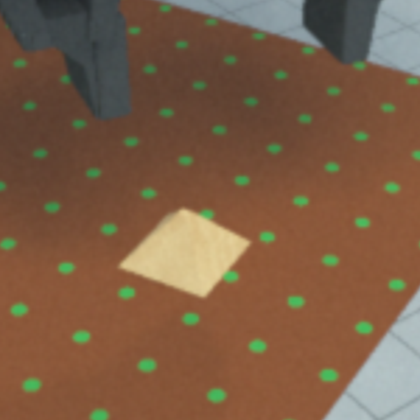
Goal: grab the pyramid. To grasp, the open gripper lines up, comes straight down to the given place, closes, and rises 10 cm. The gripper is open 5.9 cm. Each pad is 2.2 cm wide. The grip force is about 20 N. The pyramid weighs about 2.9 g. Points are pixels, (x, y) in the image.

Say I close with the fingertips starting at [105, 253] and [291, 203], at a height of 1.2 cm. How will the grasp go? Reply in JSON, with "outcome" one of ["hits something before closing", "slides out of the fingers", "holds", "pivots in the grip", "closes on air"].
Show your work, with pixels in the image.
Way in: clear.
The fingers overlap it by 0.3 cm from their tips.
They meet a corner or a slope.
That's too steep for friction to hold.
Answer: {"outcome": "slides out of the fingers"}
